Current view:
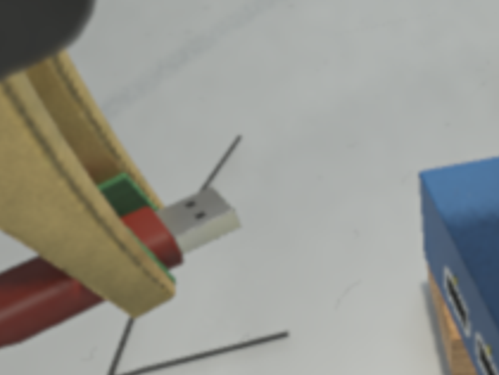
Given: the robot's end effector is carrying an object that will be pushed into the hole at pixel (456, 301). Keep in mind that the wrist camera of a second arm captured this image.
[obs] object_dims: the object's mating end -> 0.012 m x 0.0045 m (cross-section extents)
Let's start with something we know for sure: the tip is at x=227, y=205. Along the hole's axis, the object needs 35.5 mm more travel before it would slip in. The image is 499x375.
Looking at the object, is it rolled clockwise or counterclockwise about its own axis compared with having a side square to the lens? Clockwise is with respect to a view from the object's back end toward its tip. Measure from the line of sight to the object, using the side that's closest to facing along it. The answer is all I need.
Clockwise
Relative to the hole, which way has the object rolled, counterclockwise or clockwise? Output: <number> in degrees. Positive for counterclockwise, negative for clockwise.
3
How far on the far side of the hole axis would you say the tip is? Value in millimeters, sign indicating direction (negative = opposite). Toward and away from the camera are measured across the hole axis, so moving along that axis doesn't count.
28
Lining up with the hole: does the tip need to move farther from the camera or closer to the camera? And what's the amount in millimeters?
28 mm closer
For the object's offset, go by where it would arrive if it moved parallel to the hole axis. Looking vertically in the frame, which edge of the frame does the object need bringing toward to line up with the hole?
The bottom edge
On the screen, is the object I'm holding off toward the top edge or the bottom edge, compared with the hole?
top
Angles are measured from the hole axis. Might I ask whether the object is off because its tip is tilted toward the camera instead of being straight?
No
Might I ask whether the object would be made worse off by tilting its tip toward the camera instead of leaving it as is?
No
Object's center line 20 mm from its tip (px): x=124, y=253
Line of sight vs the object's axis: 82 deg
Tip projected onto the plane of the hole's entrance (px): x=402, y=173
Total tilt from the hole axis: 18 deg
